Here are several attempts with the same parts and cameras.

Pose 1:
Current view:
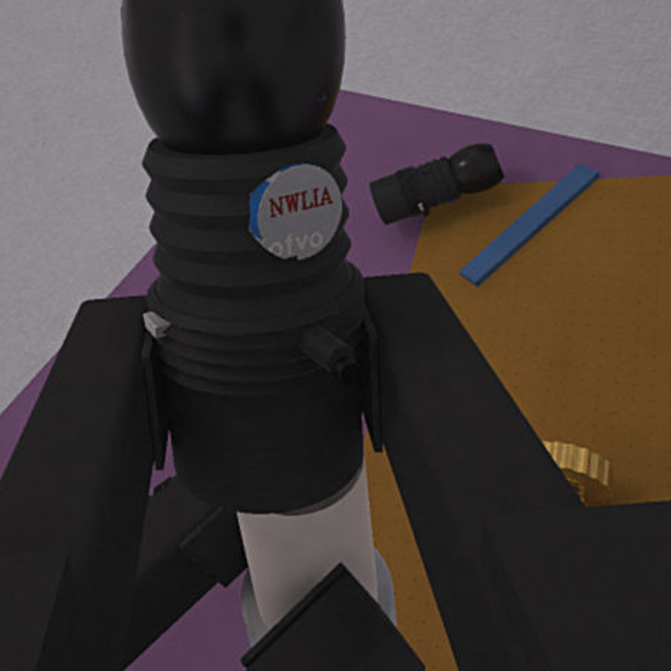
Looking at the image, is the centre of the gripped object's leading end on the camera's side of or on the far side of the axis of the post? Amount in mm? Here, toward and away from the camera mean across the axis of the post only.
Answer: camera's side, 4.4 mm
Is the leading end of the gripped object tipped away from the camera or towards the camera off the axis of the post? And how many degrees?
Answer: towards, 13.4°
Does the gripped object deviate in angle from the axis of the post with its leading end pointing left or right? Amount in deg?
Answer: left, 4.6°
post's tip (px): (294, 455)
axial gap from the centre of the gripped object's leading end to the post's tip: 7.5 mm

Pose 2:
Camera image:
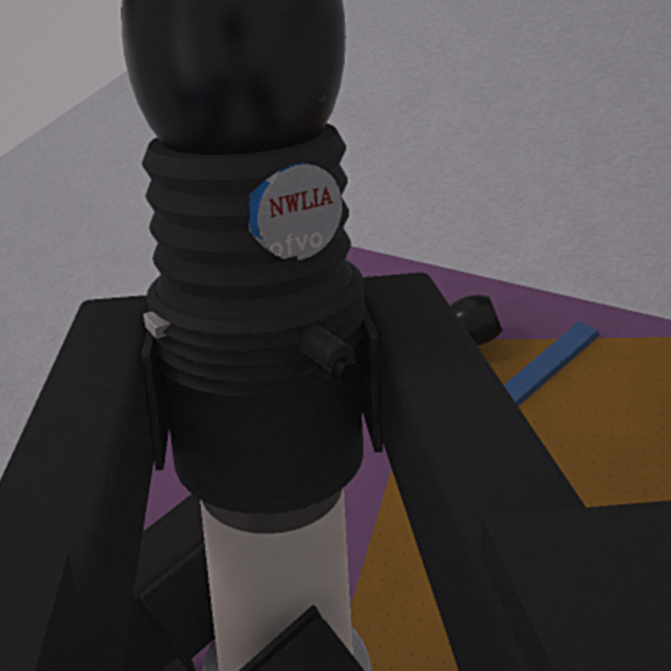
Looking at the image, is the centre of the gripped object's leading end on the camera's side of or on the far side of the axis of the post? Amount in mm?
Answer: 0.0 mm
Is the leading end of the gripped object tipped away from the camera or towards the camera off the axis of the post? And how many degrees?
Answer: 0.0°
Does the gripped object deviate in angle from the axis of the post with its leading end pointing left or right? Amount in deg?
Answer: 0.0°
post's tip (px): (270, 482)
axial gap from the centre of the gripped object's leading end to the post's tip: 6.5 mm
